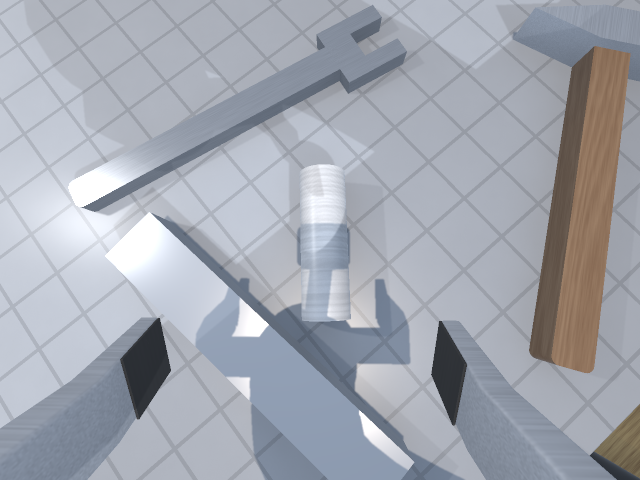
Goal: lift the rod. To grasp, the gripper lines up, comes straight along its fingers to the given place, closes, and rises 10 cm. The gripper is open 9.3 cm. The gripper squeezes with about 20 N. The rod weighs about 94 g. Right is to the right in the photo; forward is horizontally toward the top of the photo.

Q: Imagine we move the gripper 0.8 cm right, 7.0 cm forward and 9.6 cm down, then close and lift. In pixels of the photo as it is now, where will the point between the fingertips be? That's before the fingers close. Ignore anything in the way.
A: [325, 218]

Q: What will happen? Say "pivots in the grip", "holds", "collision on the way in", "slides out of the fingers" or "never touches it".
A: slides out of the fingers

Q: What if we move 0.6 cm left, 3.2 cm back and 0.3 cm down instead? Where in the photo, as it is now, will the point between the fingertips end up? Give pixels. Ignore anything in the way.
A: [281, 445]

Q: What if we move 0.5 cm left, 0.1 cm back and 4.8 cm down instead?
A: [298, 332]

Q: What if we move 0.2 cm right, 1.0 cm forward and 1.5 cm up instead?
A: [299, 321]
